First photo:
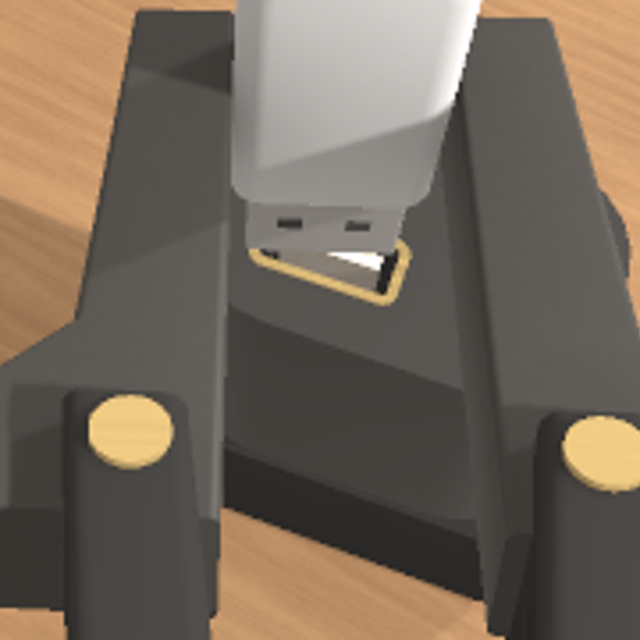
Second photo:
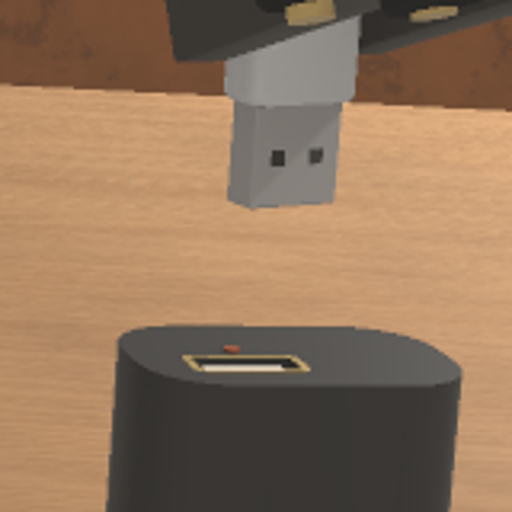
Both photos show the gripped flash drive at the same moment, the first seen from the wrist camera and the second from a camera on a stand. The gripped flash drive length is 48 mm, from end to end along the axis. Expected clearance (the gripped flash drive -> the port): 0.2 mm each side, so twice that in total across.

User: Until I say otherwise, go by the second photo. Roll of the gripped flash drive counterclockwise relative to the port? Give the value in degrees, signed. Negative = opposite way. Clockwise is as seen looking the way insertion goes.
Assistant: 18
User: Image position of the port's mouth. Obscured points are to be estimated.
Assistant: (246, 363)
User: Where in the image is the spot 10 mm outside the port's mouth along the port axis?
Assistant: (252, 281)
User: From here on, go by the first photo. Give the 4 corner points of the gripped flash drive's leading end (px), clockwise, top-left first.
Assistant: (246, 200), (393, 204), (394, 255), (245, 250)
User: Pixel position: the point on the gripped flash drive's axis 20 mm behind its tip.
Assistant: (336, 116)
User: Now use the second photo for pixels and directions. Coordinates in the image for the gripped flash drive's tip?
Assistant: (280, 202)
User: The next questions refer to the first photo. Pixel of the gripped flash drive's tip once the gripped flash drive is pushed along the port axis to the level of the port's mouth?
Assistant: (306, 318)
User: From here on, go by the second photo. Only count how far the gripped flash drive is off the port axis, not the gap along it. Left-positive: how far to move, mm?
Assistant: 2.5 mm
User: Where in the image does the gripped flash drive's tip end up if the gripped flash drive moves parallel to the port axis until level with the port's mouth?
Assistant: (266, 381)
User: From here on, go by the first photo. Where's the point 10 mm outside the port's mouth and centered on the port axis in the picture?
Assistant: (336, 209)
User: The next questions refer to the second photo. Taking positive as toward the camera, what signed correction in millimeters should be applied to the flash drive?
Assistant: -6.6 mm
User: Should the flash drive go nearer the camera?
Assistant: No
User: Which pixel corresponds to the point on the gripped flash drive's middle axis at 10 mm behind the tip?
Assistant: (287, 116)
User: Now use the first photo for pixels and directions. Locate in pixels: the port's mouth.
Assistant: (329, 252)
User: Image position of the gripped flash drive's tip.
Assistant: (319, 227)
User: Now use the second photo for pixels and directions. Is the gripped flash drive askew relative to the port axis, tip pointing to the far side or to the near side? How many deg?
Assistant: 0°
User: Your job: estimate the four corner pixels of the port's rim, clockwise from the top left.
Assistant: (188, 357), (289, 357), (303, 369), (201, 369)
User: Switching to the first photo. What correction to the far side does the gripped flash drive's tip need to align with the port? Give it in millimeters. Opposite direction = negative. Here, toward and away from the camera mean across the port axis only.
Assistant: 6.9
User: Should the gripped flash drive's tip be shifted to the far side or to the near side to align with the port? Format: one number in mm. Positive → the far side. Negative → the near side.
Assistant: 6.9
